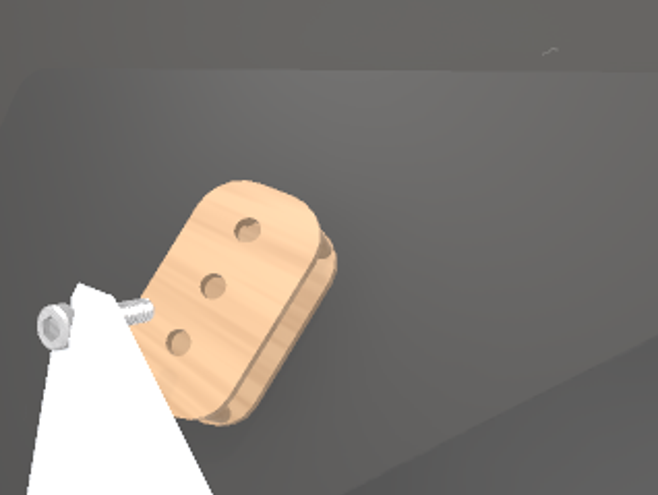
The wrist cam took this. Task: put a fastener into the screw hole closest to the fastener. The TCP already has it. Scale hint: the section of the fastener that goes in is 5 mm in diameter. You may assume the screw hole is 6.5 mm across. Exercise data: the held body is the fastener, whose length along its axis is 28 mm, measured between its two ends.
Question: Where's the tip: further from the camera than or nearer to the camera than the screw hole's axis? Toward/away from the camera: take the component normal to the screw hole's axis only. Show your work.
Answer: Tip at [144, 309], screw hole at [178, 342]
Gap along the axis ≈ 23.7 mm
Pushed straight in, it lands at [189, 333]
Its miss has a component of 6.5 px nearer to the camera
Scale that way ≈ 3.88 px/mm
Offset = 6.5 / 3.88 = 1.7 mm
Answer: nearer
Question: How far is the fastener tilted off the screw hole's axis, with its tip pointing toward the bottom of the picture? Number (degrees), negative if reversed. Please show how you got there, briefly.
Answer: Tip at [144, 309]
20 mm back along its center line: [83, 322]
If it were straight, that would be at [94, 283]
The difference has a component of 39.5 px toward the bottom of the picture
At about 5.54 px/mm, that's 39.5 / 5.54 = 7.1 mm
Its rear end leans asin(7.1 / 20) = 21° that way, so its tip points toward the top of the picture
Answer: -21
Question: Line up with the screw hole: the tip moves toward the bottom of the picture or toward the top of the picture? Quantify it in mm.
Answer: down, 3.3 mm
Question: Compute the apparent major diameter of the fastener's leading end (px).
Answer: 23 px
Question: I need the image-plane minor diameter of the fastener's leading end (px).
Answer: 19 px
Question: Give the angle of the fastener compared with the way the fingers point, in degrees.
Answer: 48°
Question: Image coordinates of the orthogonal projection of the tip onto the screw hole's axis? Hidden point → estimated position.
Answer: [132, 320]
